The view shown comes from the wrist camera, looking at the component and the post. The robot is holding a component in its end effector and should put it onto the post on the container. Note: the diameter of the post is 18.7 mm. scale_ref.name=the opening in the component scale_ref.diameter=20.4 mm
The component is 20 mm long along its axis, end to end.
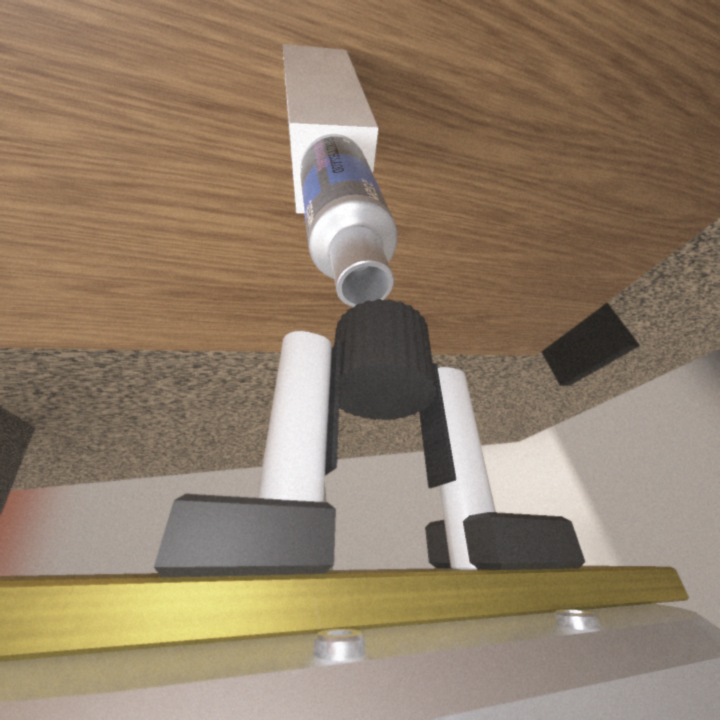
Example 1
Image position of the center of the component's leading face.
(381, 333)
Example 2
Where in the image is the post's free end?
(365, 286)
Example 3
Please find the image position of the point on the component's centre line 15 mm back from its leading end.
(381, 379)
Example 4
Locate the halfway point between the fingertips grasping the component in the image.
(381, 361)
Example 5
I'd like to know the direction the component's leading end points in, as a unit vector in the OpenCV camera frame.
[0.03, -0.79, 0.61]
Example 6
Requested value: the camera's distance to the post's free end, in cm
10.0 cm
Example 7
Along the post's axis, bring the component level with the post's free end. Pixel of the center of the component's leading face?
(367, 284)
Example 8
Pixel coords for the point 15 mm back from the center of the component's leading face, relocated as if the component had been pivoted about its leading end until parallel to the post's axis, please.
(394, 378)
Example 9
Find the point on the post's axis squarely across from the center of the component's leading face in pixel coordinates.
(379, 336)
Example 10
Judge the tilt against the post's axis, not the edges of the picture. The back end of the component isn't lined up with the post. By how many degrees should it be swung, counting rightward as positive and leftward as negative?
+11°
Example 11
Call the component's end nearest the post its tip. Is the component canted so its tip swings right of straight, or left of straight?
Right
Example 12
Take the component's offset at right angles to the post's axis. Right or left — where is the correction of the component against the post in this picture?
Left
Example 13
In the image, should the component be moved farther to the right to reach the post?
No
